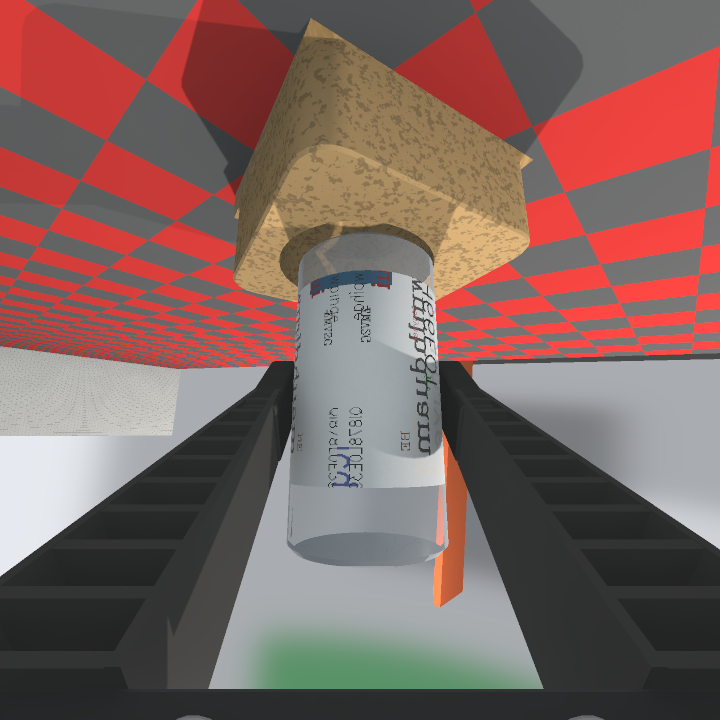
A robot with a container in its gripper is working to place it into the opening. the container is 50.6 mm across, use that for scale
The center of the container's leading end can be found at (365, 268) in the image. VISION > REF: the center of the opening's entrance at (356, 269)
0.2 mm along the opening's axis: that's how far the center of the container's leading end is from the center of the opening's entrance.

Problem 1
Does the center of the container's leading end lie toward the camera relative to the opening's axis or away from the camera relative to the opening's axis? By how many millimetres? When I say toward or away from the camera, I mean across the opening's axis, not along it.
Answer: toward, 0.3 mm
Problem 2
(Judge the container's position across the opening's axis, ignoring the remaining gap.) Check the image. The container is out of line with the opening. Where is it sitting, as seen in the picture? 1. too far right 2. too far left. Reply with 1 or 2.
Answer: 1
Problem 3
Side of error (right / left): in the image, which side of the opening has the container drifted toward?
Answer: Right
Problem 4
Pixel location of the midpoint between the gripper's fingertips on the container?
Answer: (365, 384)
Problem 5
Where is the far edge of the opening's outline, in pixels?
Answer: (357, 301)
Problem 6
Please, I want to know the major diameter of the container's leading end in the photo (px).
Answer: 122 px
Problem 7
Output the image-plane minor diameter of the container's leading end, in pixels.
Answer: 63 px
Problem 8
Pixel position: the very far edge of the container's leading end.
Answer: (365, 295)
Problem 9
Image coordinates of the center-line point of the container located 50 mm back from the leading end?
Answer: (366, 397)
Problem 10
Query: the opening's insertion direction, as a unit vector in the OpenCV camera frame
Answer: [0.00, -0.97, 0.25]
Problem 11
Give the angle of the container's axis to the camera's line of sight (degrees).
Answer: 61 degrees
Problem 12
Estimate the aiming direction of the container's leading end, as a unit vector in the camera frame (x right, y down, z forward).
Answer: [0.00, -0.97, 0.25]
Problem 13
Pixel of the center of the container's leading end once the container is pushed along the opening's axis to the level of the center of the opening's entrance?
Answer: (365, 268)
